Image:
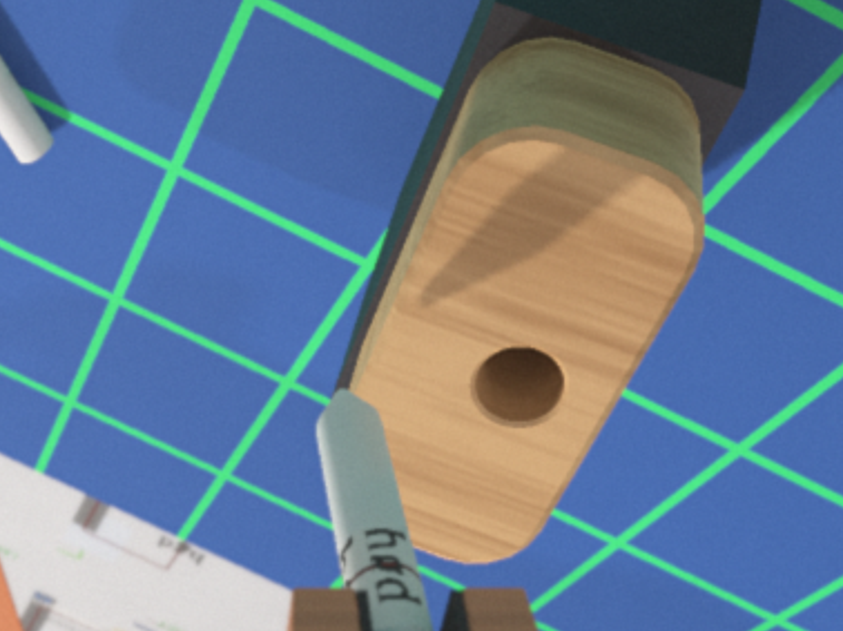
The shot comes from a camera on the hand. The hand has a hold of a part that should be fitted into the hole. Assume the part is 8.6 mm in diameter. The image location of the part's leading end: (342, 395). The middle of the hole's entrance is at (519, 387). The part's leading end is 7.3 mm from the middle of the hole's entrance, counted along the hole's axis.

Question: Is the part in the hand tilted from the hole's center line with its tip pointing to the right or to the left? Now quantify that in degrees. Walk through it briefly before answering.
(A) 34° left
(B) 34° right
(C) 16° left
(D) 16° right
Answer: Tip at (342, 395)
30 mm back along its center line: (370, 529)
If it were straight, that would be at (302, 524)
The difference has a component of 67.6 px to the right
At about 8.33 px/mm, that's 67.6 / 8.33 = 8.1 mm
Its back end leans asin(8.1 / 30) = 16° that way, so its tip points to the left
Answer: C
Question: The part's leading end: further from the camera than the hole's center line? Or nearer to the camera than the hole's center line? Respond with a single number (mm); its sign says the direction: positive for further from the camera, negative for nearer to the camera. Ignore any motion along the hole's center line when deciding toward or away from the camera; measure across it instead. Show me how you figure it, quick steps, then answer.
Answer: Tip at (342, 395), hole at (519, 387)
Gap along the axis ≈ 7.3 mm
Pushed straight in, it lands at (350, 368)
Its miss has a component of 12.2 px further from the camera
Scale that way ≈ 6.34 px/mm
Offset = 12.2 / 6.34 = 1.9 mm
Answer: 1.9
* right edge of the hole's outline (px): (563, 395)
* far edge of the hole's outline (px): (509, 423)
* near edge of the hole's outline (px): (529, 349)
